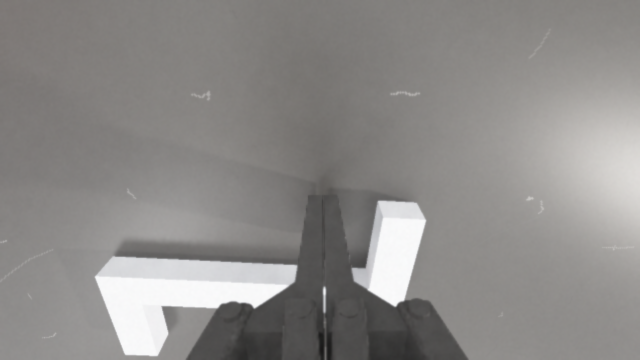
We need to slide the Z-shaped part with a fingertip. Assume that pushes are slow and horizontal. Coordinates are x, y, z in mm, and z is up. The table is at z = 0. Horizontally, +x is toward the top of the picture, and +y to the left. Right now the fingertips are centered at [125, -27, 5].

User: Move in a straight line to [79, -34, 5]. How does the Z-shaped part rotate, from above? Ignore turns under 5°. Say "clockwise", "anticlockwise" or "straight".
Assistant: clockwise

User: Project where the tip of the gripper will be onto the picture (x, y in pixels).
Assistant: [337, 302]

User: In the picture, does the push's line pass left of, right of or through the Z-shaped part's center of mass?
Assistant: Right of it
